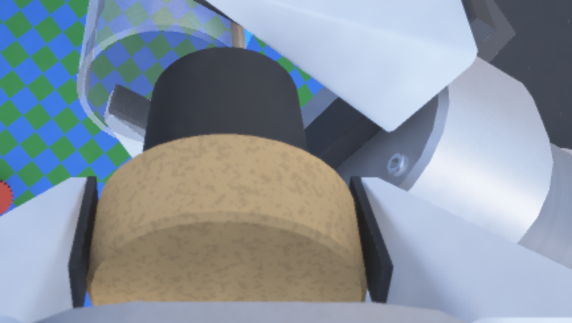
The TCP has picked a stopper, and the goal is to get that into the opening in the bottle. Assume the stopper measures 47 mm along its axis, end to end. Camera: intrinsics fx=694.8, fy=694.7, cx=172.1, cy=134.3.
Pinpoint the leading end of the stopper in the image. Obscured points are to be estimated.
[224, 103]
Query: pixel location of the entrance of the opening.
[163, 92]
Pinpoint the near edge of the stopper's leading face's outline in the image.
[226, 46]
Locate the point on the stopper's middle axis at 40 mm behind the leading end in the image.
[224, 266]
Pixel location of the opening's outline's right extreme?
[241, 91]
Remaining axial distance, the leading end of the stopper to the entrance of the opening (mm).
3.0 mm
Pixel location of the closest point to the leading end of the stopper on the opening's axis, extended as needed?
[162, 102]
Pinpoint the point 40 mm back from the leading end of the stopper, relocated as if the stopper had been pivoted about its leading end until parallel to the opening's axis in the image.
[232, 269]
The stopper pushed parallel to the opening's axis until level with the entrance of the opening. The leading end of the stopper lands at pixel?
[224, 93]
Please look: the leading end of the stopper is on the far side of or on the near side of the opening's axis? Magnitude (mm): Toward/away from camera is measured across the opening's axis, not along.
Far side, 0.5 mm
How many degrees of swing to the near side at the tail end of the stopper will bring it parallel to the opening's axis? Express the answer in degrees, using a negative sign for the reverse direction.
-1
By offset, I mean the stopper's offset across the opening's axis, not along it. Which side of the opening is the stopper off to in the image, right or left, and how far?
Right, 12.9 mm
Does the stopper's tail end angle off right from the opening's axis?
No
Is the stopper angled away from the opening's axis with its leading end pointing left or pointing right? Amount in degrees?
Right, 2°
